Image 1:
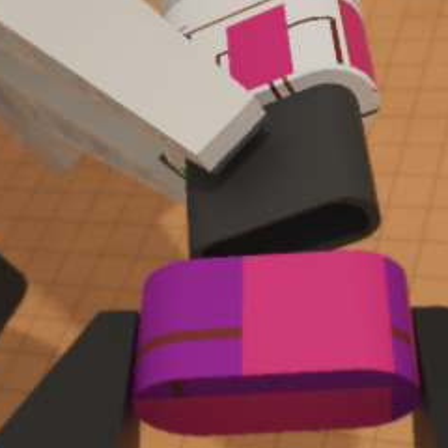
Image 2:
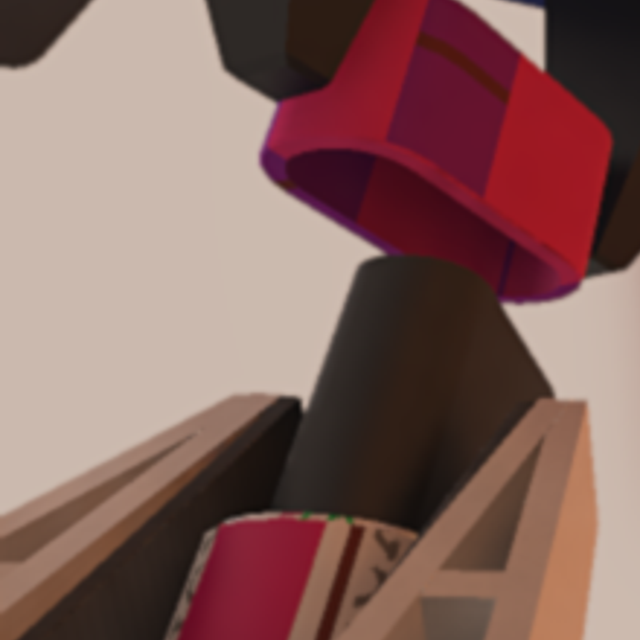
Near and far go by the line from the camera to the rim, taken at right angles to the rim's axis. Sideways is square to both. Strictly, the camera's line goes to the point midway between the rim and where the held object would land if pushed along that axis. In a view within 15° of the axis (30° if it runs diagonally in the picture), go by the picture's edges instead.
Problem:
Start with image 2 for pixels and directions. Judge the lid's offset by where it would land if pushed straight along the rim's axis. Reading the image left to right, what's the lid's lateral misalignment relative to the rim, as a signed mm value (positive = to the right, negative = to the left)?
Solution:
-5.7 mm

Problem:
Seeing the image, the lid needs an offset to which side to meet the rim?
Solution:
The right

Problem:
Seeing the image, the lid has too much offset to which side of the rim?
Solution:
The left

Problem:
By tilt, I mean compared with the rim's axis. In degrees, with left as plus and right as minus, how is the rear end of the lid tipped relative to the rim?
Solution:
+2°

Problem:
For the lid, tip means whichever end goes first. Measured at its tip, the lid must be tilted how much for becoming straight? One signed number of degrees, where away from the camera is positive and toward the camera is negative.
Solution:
-4°

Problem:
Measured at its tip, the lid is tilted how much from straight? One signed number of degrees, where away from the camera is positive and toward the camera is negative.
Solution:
+4°

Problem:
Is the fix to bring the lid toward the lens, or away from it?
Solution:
Toward the lens, 3.1 mm.

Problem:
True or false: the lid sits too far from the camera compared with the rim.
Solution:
True

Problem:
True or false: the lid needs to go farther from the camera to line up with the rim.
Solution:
False
